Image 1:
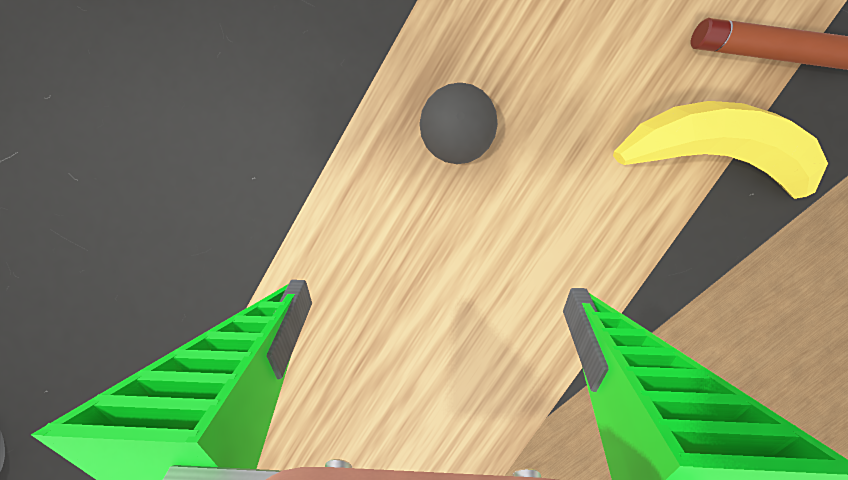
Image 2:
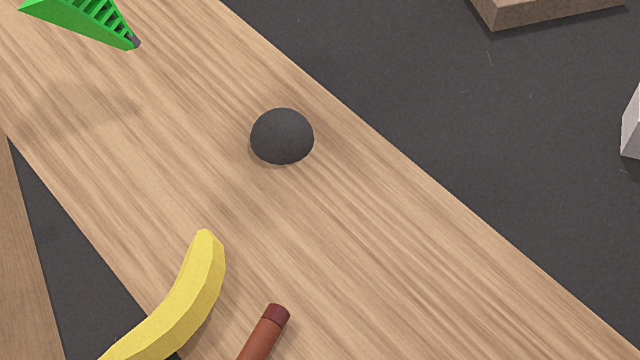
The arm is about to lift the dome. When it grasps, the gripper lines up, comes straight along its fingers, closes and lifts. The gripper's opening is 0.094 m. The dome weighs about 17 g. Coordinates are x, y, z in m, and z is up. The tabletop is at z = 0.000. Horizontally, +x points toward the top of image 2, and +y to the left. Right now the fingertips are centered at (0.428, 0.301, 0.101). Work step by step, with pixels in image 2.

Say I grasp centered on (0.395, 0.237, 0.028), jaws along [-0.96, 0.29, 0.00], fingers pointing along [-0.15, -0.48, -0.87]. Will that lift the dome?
Open fingertips: (244, 157) and (288, 66)
Their height above the table: 0.028 m
Way in: clear.
Between the pads: nothing. They close 0.005 m short of it.
Answer: No.
